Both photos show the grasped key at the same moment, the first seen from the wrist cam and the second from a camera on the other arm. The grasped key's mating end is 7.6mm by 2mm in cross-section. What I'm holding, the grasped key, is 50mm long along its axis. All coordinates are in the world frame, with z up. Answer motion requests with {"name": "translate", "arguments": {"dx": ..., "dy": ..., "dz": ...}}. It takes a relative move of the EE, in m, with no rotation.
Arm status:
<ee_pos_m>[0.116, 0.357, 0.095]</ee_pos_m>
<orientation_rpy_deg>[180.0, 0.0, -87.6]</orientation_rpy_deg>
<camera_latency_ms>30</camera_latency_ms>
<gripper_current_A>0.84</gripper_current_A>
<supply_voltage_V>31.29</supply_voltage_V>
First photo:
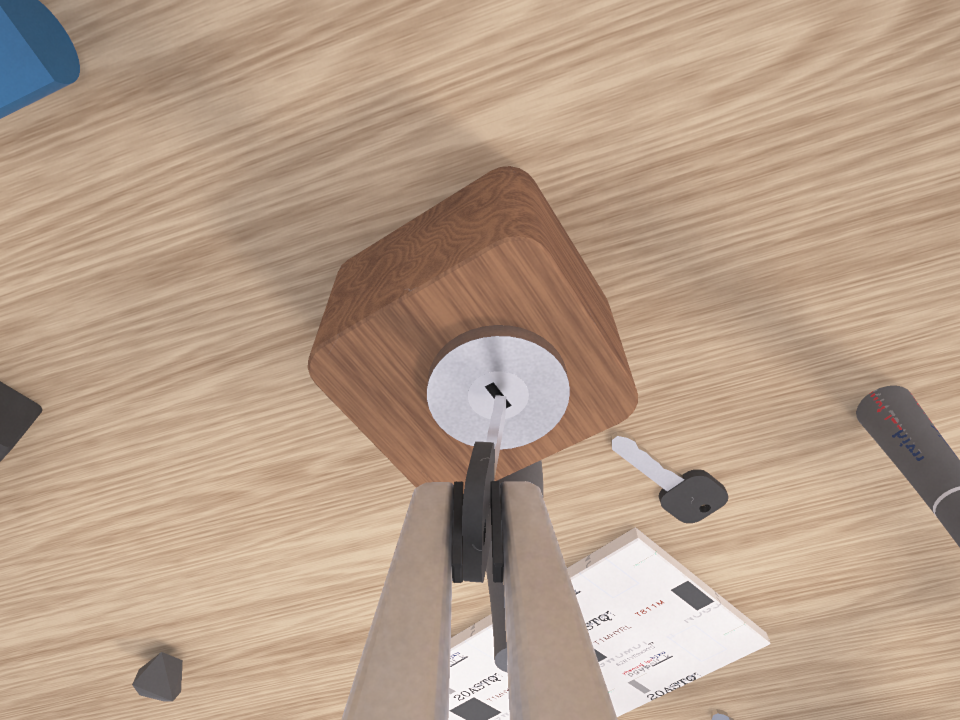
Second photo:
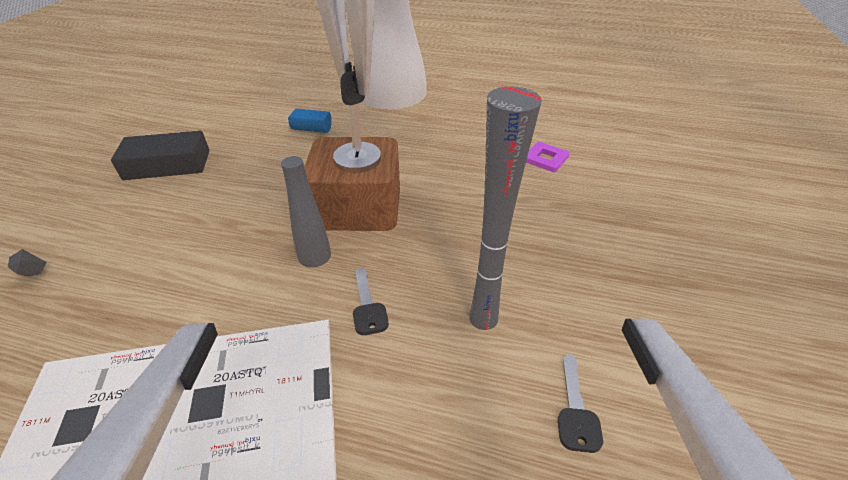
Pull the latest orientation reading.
[180.0, 0.0, -87.6]

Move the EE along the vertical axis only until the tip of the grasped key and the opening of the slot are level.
{"name": "translate", "arguments": {"dx": 0.000, "dy": 0.000, "dz": -0.003}}

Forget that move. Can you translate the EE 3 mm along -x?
{"name": "translate", "arguments": {"dx": -0.003, "dy": 0.000, "dz": 0.000}}
